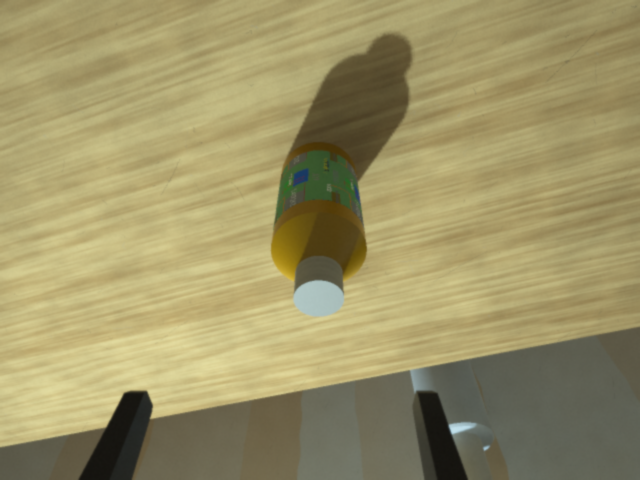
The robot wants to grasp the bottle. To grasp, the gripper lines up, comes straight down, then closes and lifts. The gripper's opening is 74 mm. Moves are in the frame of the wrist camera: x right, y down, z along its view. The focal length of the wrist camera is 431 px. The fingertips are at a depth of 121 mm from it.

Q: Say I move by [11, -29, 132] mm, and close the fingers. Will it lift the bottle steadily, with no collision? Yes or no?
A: Yes
